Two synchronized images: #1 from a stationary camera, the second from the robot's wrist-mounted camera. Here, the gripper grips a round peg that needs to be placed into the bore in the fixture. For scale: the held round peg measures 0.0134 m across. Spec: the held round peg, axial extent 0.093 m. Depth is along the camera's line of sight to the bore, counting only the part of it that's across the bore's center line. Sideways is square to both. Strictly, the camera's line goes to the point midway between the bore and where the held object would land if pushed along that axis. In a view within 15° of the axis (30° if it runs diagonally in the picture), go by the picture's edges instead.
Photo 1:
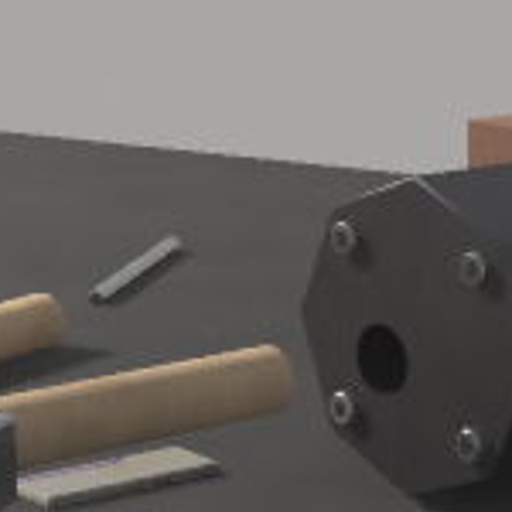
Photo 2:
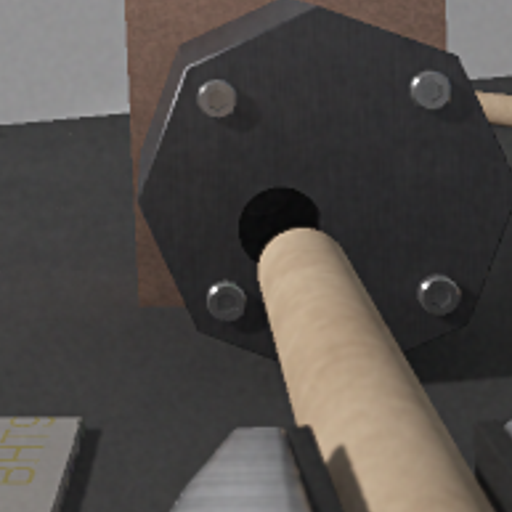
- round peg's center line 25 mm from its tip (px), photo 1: (169, 400)
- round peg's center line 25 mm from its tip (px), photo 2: (327, 331)
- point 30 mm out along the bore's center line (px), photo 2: (305, 280)
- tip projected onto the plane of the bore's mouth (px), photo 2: (280, 224)

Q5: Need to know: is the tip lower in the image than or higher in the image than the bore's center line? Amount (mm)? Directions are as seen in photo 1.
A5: 0.8 mm higher
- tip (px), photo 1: (272, 379)

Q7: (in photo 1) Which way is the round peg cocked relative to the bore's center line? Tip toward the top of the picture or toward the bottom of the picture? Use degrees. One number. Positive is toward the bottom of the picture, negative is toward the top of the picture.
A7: 0
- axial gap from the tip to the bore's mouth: 29.3 mm
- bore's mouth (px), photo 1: (381, 360)
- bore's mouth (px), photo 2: (281, 229)
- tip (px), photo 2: (303, 272)
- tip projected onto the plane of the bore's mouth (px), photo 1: (381, 355)

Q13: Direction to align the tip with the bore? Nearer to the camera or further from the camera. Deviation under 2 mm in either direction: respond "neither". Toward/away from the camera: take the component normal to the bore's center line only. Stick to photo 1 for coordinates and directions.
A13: neither
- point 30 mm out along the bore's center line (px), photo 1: (269, 384)
